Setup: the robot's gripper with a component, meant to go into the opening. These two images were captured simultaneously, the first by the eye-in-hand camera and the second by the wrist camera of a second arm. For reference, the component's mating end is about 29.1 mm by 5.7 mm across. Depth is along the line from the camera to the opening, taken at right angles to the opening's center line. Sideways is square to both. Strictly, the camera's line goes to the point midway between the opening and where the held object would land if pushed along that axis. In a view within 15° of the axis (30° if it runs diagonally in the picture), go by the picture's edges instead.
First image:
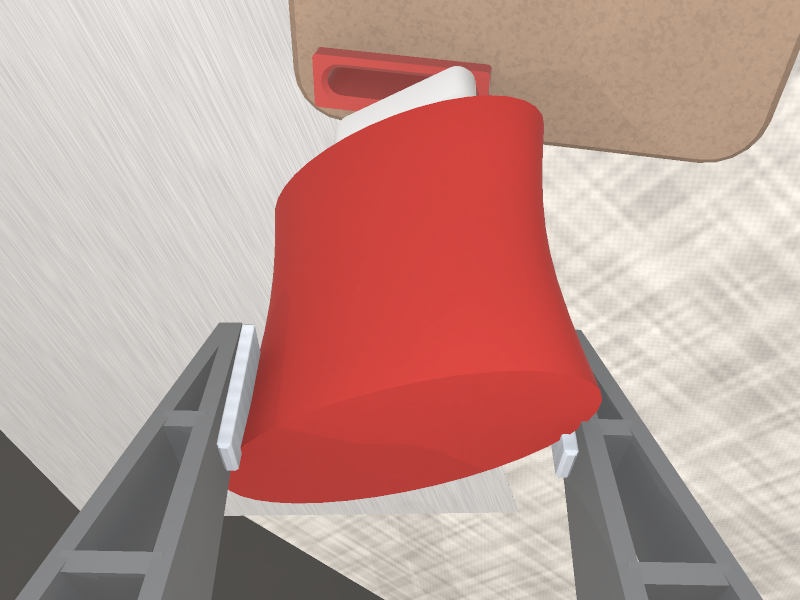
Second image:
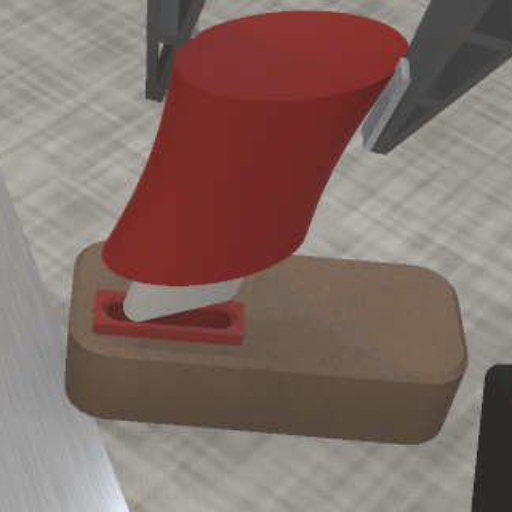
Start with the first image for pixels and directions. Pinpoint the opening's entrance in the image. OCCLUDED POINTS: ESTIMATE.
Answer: [399, 90]
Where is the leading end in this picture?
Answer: [403, 103]
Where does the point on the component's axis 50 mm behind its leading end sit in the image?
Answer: [398, 297]
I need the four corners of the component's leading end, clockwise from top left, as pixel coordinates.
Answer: [335, 121], [462, 61], [474, 85], [349, 142]
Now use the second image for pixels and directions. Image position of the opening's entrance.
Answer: [169, 312]
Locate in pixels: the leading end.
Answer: [178, 301]
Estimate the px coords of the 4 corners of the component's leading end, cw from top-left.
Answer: [121, 304], [223, 281], [234, 299], [131, 323]
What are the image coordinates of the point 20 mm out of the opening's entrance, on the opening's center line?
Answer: [179, 247]
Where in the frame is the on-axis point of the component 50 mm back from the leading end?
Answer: [251, 147]
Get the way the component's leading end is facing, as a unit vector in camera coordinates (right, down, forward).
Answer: [-0.23, 0.56, 0.80]
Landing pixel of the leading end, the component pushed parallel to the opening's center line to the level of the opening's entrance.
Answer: [176, 315]
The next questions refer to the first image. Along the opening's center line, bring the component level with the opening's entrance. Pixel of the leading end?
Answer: [407, 94]
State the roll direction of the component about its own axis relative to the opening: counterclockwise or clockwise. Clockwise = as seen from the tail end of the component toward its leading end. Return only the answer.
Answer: counterclockwise
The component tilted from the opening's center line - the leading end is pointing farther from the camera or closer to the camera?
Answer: closer
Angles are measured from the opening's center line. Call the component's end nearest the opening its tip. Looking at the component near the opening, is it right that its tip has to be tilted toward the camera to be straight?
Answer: No
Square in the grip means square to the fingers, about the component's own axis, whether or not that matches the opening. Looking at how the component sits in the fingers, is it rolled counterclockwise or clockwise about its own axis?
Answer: counterclockwise
